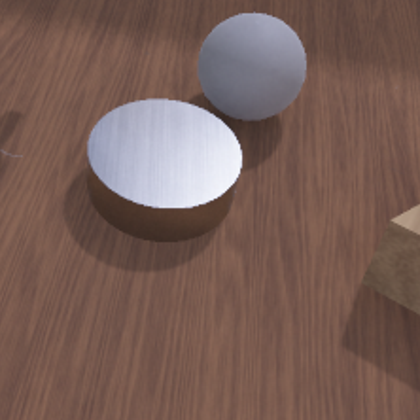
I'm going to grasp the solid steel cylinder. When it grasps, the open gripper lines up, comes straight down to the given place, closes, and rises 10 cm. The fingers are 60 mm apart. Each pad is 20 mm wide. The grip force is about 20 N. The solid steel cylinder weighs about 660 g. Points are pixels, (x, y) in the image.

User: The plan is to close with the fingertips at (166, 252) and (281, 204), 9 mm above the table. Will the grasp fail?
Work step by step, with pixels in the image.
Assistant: Way in: clear.
The fingers overlap it by 13 mm from their tips.
They only catch its edge, so the first finger pushes it aside.
Answer: Yes.
